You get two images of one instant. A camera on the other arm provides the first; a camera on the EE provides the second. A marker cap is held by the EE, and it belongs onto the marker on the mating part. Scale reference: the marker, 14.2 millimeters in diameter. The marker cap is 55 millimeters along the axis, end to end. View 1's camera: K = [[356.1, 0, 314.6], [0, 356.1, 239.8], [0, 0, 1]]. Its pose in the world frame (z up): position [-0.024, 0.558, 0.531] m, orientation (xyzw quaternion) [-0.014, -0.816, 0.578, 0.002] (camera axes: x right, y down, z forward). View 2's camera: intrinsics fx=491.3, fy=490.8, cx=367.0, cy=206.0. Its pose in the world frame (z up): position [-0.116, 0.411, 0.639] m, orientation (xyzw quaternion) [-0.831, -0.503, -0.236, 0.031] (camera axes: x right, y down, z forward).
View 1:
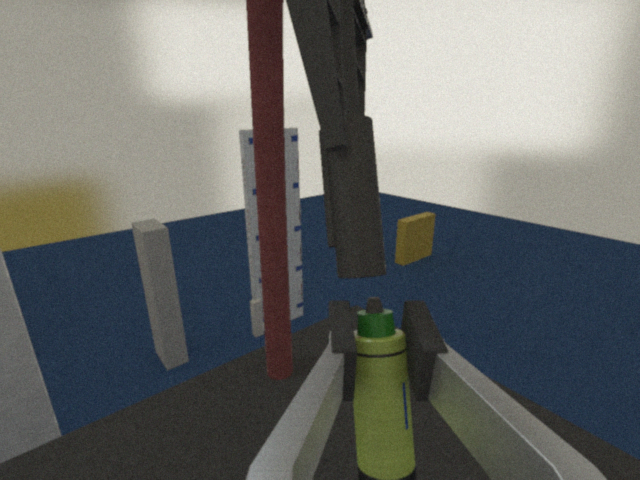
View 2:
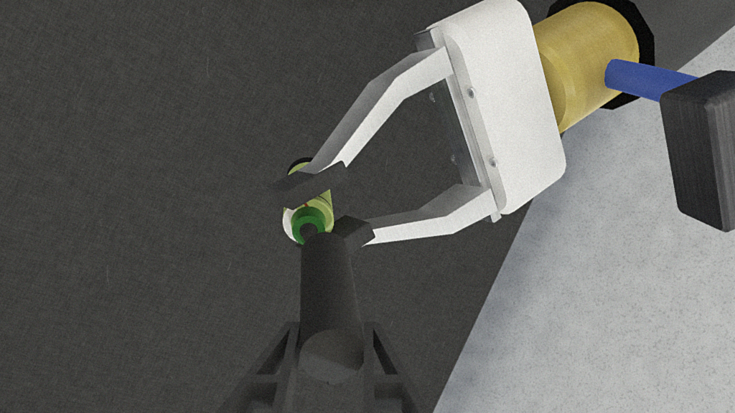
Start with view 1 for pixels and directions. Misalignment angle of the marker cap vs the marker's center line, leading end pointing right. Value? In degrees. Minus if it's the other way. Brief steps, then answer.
Leading end at (361, 276)
50 mm back along its center line: (349, 138)
If it were straight, that would be at (351, 138)
The difference has a component of 1.9 px left
At about 2.78 px/mm, that's 1.9 / 2.78 = 0.7 mm
Its tail end leans asin(0.7 / 50) = 1° that way, so its leading end points right
So: 1

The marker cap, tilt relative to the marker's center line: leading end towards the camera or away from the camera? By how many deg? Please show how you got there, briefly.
Leading end at (361, 276)
50 mm back along its center line: (349, 138)
If it were straight, that would be at (351, 138)
The difference has a component of 0.1 px away from the camera
At about 0.85 px/mm, that's 0.1 / 0.85 = 0.1 mm
Its tail end leans asin(0.1 / 50) = 0° that way
So: 0°

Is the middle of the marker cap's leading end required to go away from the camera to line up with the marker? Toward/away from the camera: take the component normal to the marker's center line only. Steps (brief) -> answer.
View 1: leading end at (361, 276), marker at (373, 297)
View 2: leading end at (324, 252), marker at (308, 237)
Let g be the gap along the axis, d the offset away from view 1's camera, and s the offset to the right in view 1
s ≈ -3.7 mm
In view 1 it looks 7.9 mm out along the axis: 0.99 g + 0.14 d = 7.9
In view 2 it looks 5.8 mm across the axis (right is positive): -0.97 d - 0.26 s = 5.8
Solving: g = 8.7 mm, d = -5.0 mm
So: Yes
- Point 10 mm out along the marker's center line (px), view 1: (371, 270)
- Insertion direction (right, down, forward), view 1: [0.07, 1.00, -0.03]
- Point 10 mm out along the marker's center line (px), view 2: (308, 249)
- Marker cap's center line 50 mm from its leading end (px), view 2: (331, 342)
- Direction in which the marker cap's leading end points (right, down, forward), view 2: [-0.12, -0.40, 0.91]
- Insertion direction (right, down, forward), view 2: [-0.12, -0.39, 0.91]
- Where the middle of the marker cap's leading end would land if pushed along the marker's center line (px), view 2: (324, 241)
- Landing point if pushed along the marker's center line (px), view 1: (363, 300)
